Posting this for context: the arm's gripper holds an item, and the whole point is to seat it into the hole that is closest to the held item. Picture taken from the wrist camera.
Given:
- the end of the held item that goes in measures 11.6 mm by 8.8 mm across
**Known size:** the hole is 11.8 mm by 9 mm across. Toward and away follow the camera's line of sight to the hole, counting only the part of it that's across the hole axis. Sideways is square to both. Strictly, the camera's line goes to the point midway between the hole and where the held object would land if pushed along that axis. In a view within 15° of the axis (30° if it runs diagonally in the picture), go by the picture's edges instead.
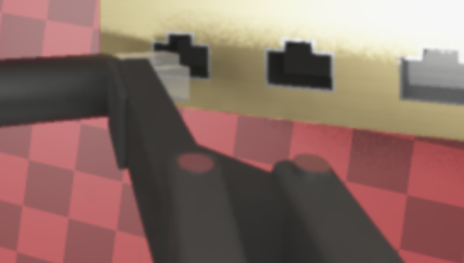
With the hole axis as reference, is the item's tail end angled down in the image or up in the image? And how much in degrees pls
up, 15 degrees
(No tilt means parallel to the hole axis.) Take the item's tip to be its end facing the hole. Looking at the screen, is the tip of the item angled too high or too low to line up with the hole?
Too low
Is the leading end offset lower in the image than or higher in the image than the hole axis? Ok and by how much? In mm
lower, 2.8 mm
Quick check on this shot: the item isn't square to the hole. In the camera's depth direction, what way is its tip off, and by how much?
Toward the camera, 29°
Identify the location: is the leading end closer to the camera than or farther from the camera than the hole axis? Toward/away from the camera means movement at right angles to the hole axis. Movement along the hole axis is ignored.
farther
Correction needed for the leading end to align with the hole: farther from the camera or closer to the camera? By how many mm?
closer, 2.3 mm
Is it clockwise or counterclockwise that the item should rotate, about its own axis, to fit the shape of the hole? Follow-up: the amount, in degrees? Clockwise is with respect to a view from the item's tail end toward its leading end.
0 degrees
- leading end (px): (172, 79)
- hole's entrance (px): (180, 60)
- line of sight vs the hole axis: 21 degrees
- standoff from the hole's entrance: 3.2 mm
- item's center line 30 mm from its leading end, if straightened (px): (113, 106)
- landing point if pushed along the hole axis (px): (177, 76)
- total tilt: 33 degrees
